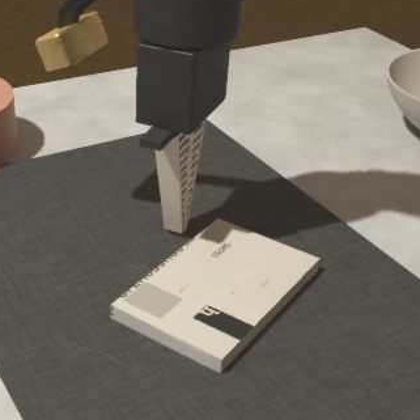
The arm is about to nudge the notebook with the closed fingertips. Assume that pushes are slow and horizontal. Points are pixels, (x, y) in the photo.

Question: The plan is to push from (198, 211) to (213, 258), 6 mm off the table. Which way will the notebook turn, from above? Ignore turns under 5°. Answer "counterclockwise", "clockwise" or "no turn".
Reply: clockwise
